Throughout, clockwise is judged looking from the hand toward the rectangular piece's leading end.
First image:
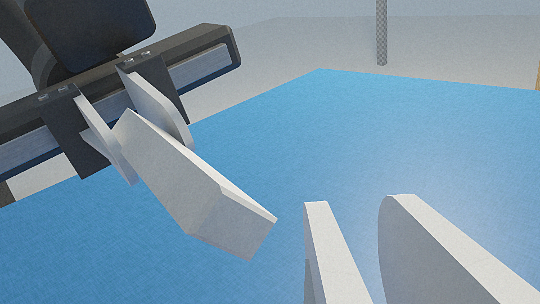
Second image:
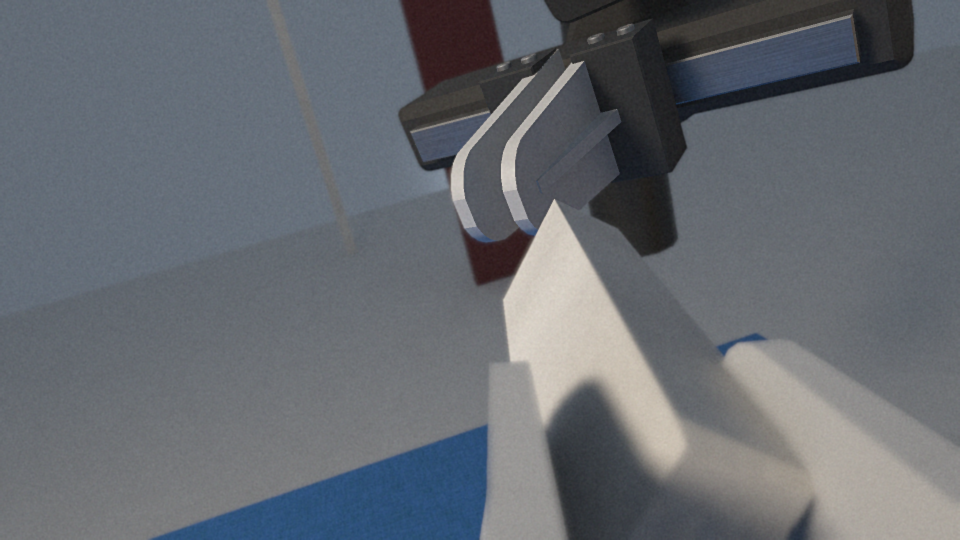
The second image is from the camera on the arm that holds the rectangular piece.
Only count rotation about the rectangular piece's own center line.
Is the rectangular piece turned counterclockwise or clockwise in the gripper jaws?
Clockwise
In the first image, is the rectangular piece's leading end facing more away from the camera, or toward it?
Toward
